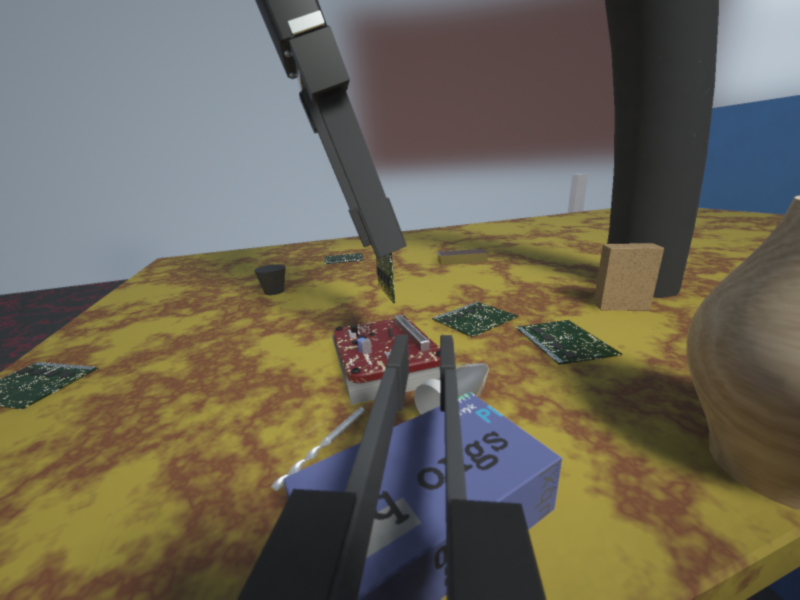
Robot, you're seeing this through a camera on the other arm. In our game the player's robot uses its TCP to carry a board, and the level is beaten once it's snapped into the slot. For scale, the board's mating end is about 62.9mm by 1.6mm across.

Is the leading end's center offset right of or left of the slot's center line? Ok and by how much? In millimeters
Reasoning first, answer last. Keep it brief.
Leading end at (385, 293), slot at (409, 326)
Gap along the axis ≈ 30.1 mm
Pushed straight in, it lands at (389, 330)
Its miss has a component of 20.8 px left
Scale that way ≈ 1.26 px/mm
Offset = 20.8 / 1.26 = 16.5 mm
Final answer: left, 16.5 mm

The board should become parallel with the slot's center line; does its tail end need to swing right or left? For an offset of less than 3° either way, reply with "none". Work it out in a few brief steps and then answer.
Leading end at (385, 293)
20 mm back along its center line: (383, 267)
If it were straight, that would be at (383, 267)
The difference has a component of 0.5 px right
At about 1.33 px/mm, that's 0.5 / 1.33 = 0.4 mm
Its tail end leans asin(0.4 / 20) = 1° that way, so its leading end points left
Final answer: none

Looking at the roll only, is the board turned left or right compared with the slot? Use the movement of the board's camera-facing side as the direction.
left

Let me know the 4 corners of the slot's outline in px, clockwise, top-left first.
(396, 316), (400, 315), (426, 340), (421, 341)

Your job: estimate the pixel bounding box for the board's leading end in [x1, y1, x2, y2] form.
[378, 285, 395, 303]

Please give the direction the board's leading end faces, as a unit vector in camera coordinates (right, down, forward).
[0.06, 0.96, 0.26]

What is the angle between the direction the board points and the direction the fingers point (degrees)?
18°

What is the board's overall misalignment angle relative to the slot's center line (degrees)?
1°
